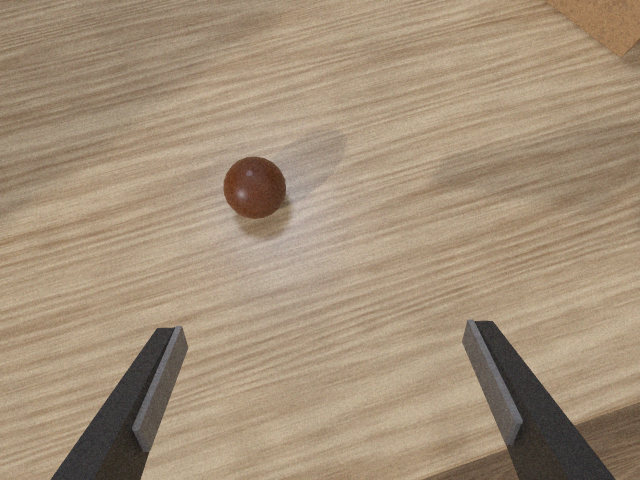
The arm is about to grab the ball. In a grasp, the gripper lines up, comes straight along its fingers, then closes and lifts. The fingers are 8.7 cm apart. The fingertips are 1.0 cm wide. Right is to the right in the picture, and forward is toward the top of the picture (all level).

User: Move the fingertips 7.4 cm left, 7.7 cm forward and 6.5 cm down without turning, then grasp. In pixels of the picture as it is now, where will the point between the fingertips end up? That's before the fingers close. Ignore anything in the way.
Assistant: (186, 194)

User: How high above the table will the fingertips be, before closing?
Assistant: 1.7 cm

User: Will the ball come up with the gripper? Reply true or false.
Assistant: false

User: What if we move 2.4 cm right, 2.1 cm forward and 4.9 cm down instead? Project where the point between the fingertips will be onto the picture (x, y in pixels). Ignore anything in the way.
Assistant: (378, 293)

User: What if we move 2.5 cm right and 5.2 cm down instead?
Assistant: (380, 341)
